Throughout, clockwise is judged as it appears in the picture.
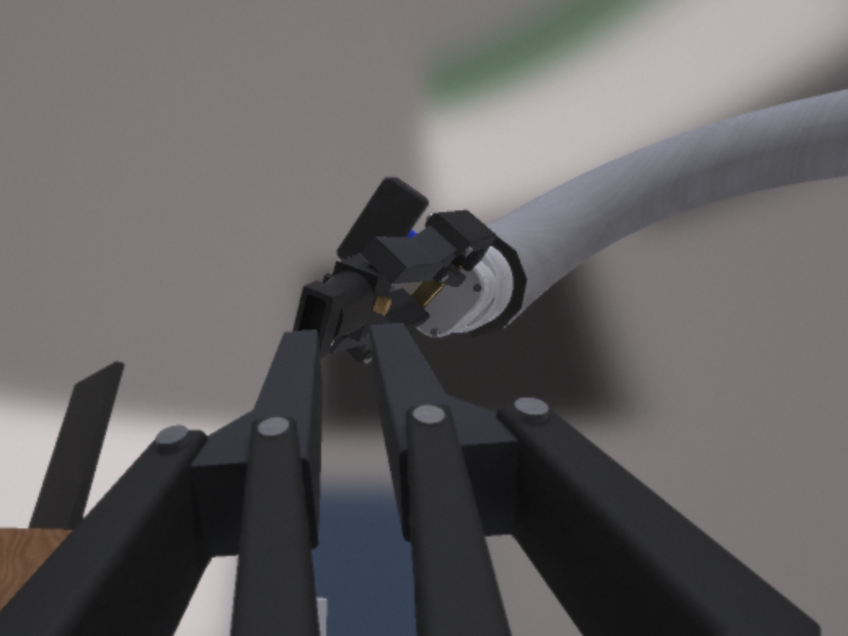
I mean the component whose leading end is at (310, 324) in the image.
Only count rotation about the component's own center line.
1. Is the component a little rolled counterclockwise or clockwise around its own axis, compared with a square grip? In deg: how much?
counterclockwise, 23°

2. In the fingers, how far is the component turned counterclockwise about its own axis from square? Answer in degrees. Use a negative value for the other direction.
23
